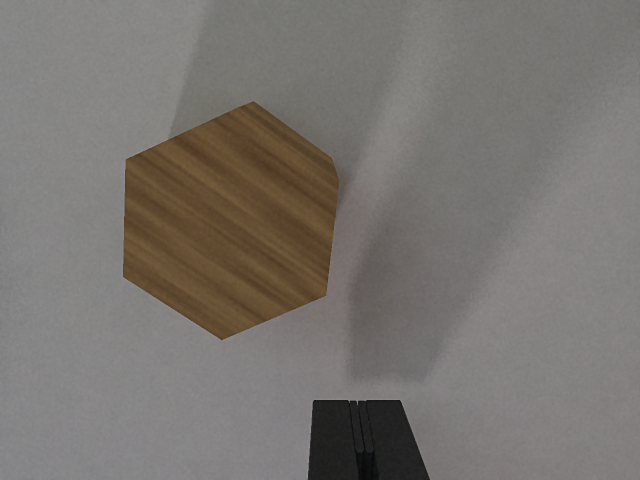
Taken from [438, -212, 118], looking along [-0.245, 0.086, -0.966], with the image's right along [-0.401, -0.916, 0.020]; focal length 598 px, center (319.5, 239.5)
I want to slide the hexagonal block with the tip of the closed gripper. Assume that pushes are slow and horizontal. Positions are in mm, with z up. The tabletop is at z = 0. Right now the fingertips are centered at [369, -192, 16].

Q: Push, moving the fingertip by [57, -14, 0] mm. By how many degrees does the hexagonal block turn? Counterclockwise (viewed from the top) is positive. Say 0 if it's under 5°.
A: 59

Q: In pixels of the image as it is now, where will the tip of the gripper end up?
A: [302, 160]

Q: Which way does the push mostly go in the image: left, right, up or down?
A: up

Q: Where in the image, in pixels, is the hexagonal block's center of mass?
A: [239, 211]
